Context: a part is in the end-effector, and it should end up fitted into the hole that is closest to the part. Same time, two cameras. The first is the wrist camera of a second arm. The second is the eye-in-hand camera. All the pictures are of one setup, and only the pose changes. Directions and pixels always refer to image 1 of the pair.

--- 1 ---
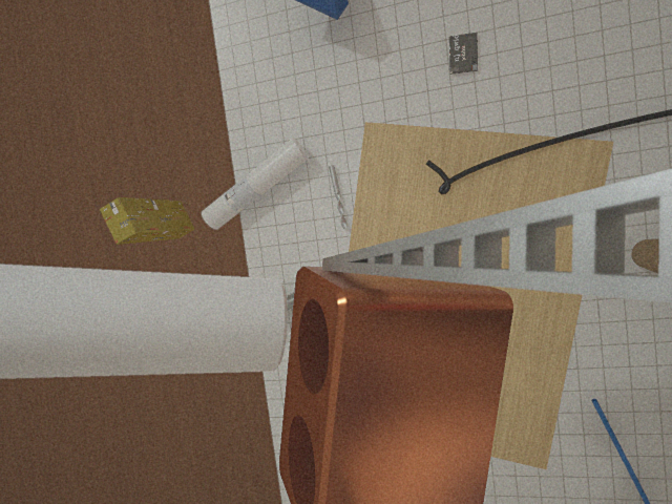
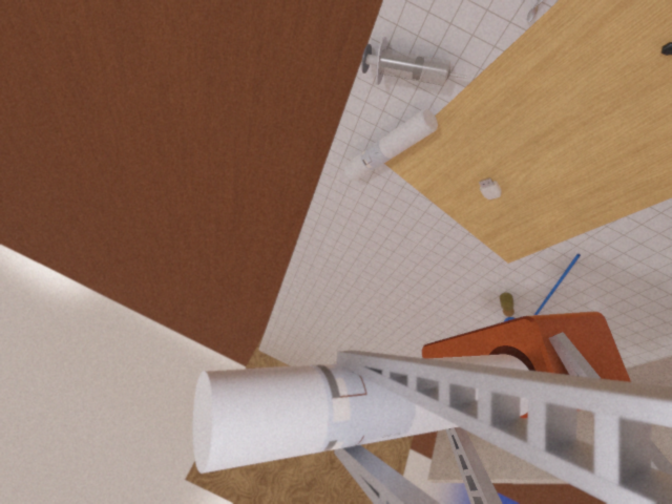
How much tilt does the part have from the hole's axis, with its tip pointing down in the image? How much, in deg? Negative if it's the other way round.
2

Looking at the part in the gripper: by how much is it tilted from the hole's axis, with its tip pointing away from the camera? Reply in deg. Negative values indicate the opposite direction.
-2

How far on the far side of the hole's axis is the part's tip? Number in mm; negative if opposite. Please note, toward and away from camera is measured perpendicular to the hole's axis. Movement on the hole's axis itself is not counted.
-5.6

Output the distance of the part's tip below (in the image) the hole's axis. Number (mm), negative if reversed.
-6.4

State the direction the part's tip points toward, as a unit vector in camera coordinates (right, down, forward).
[0.94, 0.08, 0.33]

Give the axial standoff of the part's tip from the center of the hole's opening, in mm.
11.9 mm

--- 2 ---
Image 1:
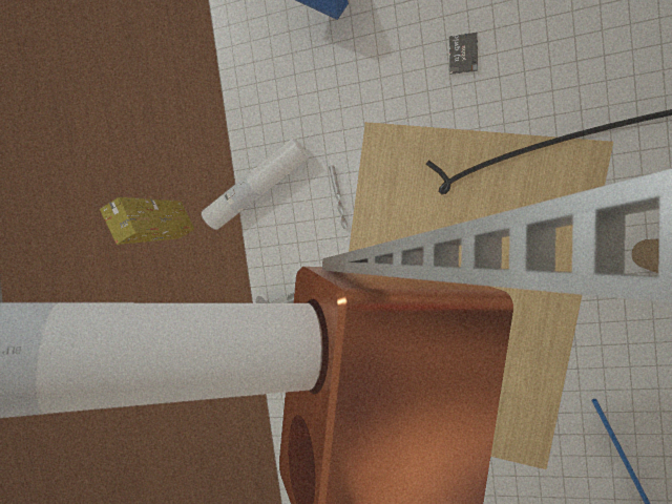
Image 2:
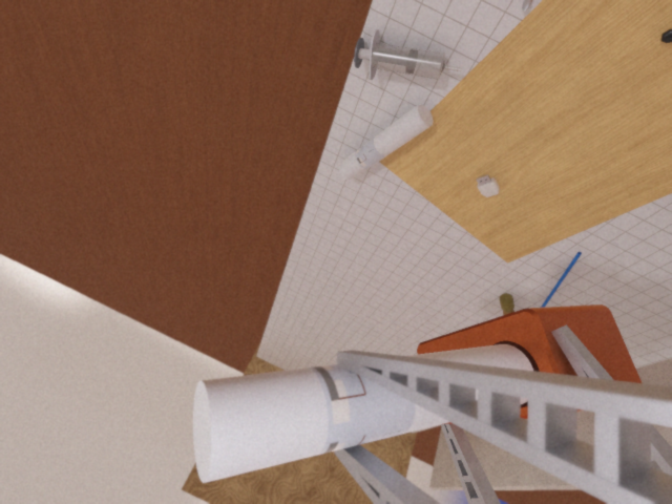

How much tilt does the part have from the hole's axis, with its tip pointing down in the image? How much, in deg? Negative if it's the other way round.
0

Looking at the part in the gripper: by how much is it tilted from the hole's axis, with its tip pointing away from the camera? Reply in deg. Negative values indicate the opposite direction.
0

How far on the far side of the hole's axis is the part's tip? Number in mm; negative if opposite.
0.0

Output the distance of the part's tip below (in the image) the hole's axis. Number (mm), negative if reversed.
0.0

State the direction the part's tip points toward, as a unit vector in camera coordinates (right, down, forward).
[0.92, 0.05, 0.38]

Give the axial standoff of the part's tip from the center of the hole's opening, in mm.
0.8 mm

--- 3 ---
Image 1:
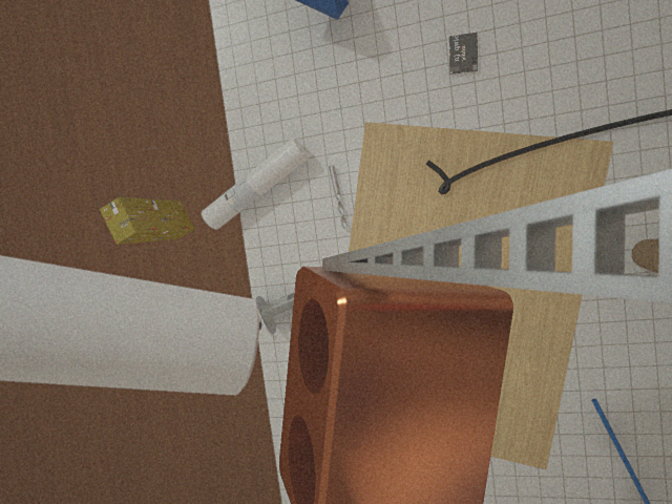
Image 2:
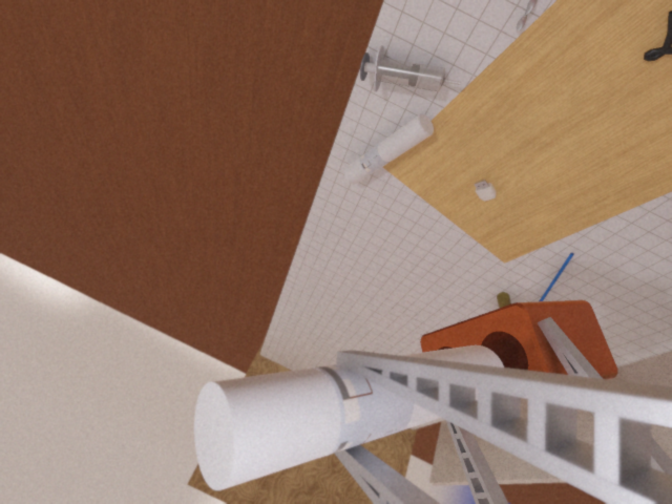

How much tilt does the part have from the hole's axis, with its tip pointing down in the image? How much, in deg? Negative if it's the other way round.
9

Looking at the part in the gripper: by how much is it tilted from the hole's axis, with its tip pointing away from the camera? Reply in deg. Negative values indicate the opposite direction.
5

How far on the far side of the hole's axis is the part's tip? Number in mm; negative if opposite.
-5.0

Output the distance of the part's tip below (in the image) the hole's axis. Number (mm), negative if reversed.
-0.7

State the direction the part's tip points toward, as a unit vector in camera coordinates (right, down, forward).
[0.88, 0.22, 0.42]

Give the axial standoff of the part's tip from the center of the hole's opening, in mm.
20.9 mm

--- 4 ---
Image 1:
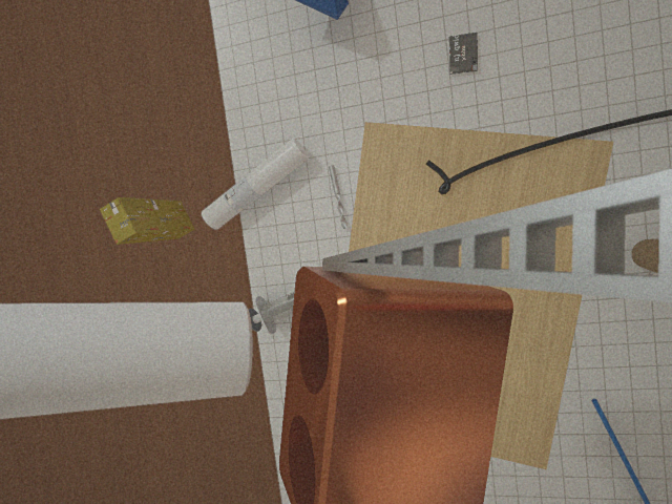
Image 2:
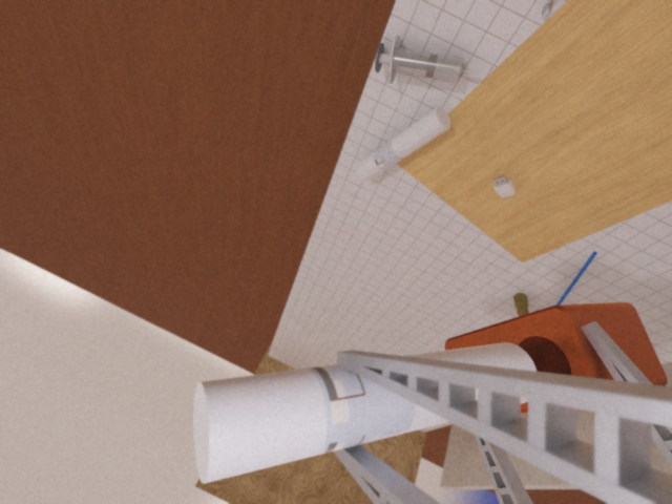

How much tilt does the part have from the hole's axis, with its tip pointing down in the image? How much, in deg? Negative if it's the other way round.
0

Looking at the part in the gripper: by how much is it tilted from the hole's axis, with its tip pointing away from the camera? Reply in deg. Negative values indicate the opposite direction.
0

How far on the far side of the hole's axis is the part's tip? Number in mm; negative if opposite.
-0.2

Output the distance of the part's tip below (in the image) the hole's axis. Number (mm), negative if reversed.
-0.2

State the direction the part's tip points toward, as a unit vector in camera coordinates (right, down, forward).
[0.92, 0.05, 0.39]

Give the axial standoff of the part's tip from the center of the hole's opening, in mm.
20.3 mm

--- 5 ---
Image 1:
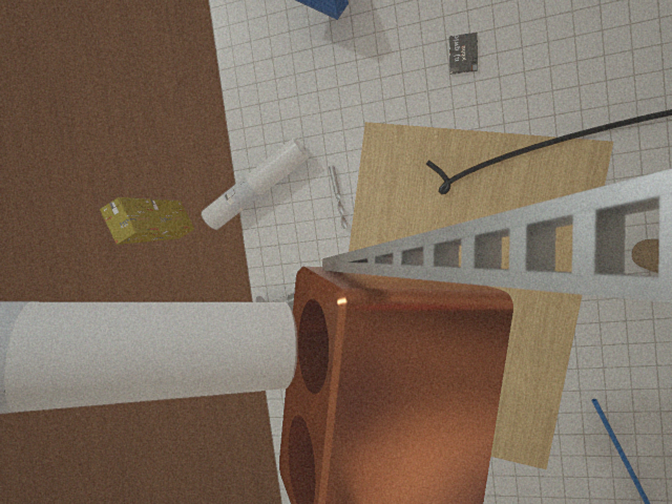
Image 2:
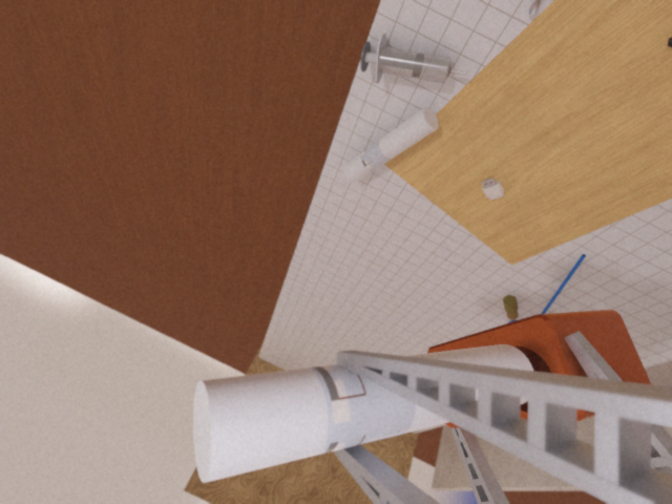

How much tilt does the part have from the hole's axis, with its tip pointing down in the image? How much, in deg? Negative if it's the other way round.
0

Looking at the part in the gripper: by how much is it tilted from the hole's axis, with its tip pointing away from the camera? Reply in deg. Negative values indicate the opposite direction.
0

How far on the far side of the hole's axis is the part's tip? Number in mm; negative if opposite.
3.0

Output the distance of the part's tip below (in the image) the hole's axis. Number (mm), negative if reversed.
-0.6

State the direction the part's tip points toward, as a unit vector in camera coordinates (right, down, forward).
[0.92, 0.05, 0.38]

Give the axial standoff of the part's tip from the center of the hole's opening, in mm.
7.1 mm
